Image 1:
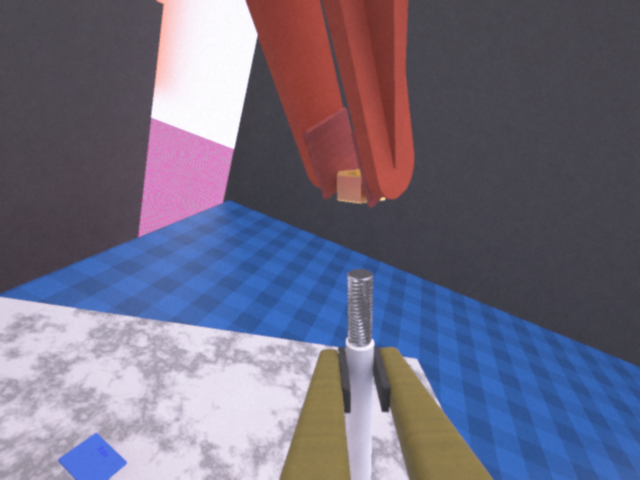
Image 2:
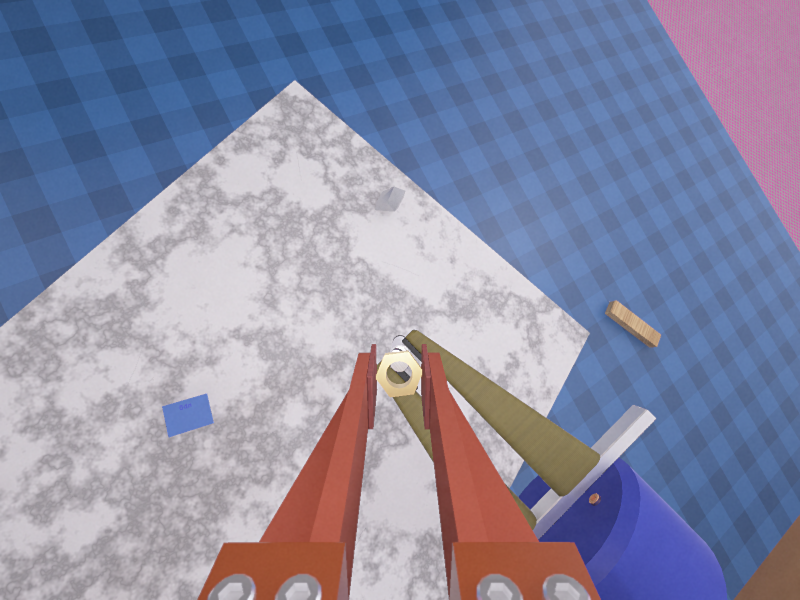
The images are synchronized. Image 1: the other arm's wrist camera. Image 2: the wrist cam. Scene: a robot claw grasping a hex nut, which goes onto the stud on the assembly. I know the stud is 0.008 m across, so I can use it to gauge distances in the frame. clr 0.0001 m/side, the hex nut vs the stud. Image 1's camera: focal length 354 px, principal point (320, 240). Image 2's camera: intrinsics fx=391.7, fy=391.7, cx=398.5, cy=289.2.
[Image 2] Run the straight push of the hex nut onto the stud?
Yes. It's lined up and straight, so guide it straight on.
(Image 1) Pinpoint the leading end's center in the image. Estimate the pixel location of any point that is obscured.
(360, 197)
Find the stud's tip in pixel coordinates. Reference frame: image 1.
(360, 273)
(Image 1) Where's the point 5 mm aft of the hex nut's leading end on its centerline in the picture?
(361, 179)
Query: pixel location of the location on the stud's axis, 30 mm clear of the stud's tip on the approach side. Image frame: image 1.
(361, 174)
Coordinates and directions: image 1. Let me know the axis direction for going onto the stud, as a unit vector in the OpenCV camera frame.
[0.03, 0.95, 0.33]
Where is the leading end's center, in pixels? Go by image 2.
(399, 371)
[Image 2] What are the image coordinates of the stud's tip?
(399, 362)
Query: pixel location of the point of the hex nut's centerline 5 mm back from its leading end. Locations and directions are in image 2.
(399, 373)
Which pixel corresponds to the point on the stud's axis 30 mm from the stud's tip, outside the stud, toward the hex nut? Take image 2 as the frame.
(399, 374)
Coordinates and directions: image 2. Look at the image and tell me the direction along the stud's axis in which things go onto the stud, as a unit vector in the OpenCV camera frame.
[0.01, 0.06, 1.00]
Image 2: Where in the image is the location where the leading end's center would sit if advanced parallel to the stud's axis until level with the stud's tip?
(399, 362)
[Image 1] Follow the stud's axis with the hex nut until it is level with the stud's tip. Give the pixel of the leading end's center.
(360, 273)
